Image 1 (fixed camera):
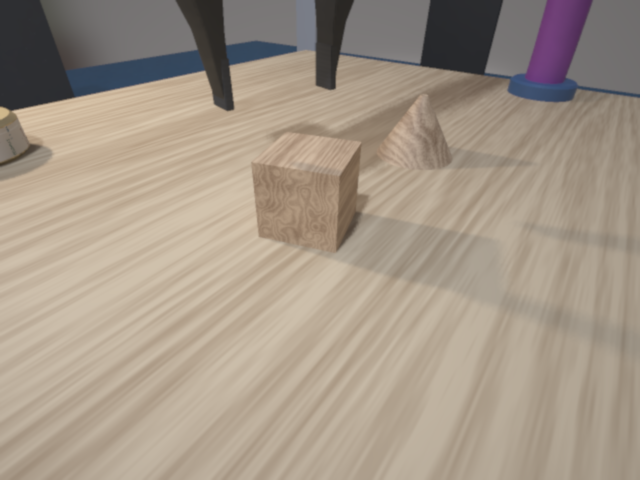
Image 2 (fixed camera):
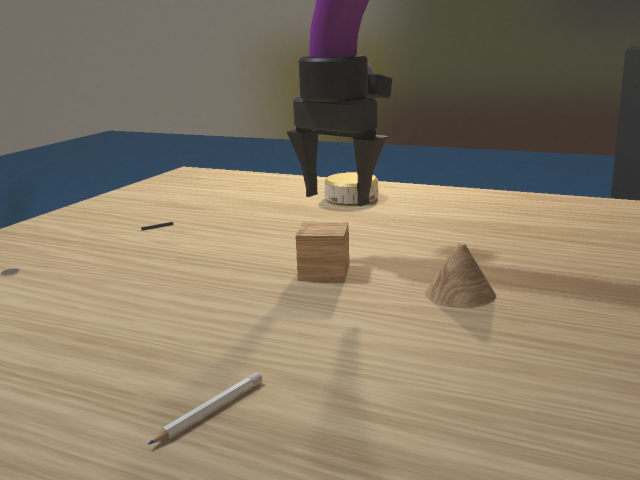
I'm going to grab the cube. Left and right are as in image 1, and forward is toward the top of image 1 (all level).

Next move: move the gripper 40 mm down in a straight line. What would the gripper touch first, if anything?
Nothing
